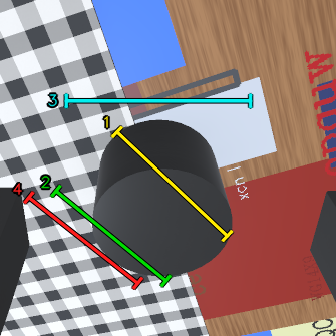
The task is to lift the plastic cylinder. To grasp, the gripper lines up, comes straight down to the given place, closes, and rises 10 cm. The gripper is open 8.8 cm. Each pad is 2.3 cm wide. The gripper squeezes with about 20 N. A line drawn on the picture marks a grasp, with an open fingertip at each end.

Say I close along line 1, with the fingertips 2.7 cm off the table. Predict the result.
It's held firmly, and lifts cleanly.
